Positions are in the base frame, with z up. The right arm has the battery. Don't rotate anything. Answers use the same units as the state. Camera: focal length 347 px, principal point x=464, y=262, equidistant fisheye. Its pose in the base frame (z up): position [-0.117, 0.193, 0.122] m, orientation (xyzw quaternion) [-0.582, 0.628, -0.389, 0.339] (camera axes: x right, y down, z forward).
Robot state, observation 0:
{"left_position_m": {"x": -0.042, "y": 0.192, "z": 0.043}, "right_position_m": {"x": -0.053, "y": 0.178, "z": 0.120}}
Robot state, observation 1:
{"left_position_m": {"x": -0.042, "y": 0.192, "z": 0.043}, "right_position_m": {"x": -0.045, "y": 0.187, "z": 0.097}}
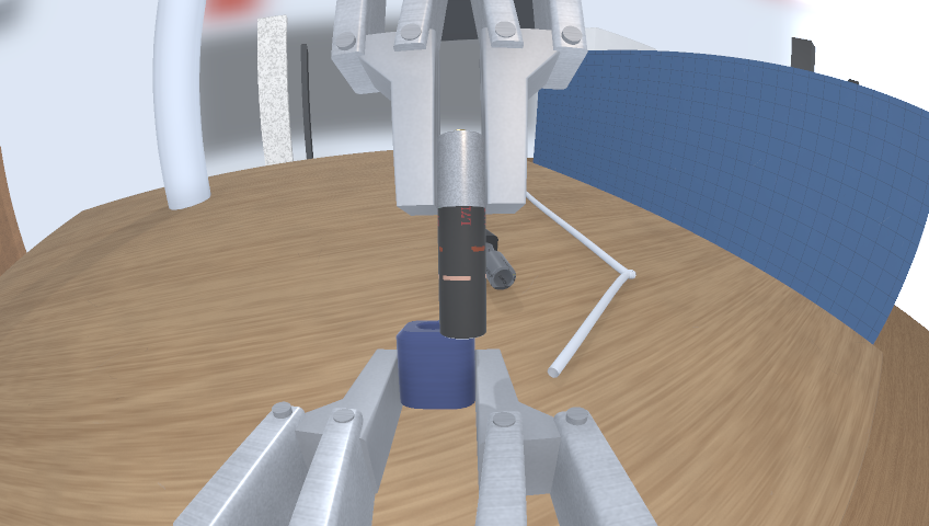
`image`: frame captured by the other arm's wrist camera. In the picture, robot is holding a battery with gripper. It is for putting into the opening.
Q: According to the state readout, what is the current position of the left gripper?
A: {"x": -0.042, "y": 0.192, "z": 0.043}
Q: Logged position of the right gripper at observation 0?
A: {"x": -0.053, "y": 0.178, "z": 0.120}
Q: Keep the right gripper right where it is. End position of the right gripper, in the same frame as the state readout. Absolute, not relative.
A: {"x": -0.045, "y": 0.187, "z": 0.097}
